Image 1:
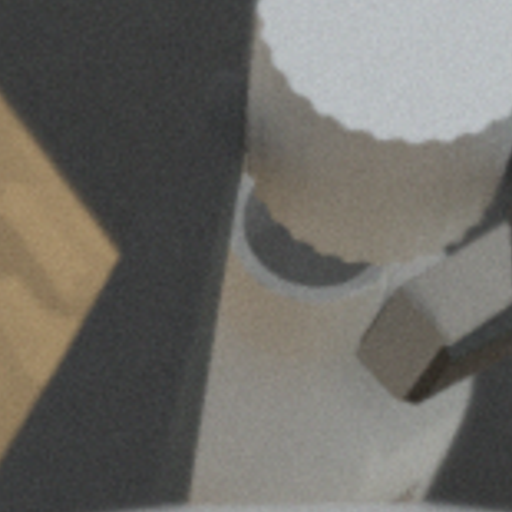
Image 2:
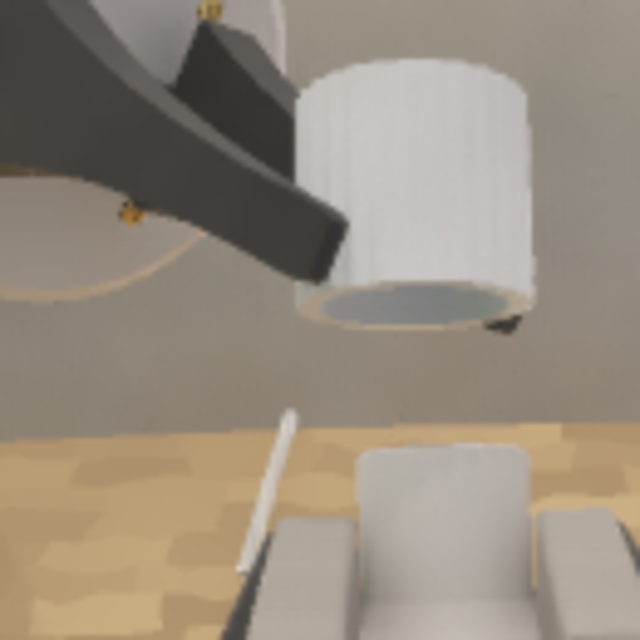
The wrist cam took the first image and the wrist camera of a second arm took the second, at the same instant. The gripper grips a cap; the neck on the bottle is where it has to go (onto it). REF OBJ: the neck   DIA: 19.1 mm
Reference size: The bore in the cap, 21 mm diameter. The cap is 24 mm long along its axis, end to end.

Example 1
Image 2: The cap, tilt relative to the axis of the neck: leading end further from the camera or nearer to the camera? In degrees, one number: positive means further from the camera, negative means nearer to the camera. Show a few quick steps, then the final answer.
Leading end at (415, 307)
20 mm back along its center line: (411, 136)
If it were straight, that would be at (411, 136)
The difference has a component of 0.1 px nearer to the camera
At about 3.03 px/mm, that's 0.1 / 3.03 = 0.0 mm
Its back end leans asin(0.0 / 20) = 0° that way
So: 0

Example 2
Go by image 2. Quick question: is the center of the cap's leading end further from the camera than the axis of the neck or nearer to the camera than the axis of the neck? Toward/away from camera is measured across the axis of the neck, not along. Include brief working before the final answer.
Image 2: leading end at (415, 307), neck at (442, 452)
Image 1: leading end at (373, 148), neck at (314, 221)
Let g be the gap along the axis, d the offset away from image 2's camera, and s the offset to the right in image 2
s ≈ -2.6 mm
In image 2 it looks 16.1 mm out along the axis: 1.0 g - 0.09 d = 16.1
In image 1 it looks 8.4 mm out along the axis: 0.46 g - 0.7 d + 0.54 s = 8.4
Solving: g = 15.8 mm, d = -3.6 mm
So: nearer
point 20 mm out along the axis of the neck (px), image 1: (333, 129)
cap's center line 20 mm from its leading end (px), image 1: (400, 38)
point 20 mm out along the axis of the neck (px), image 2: (437, 277)
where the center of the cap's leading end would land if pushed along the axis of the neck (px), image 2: (419, 450)
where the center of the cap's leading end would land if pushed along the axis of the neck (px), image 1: (355, 219)
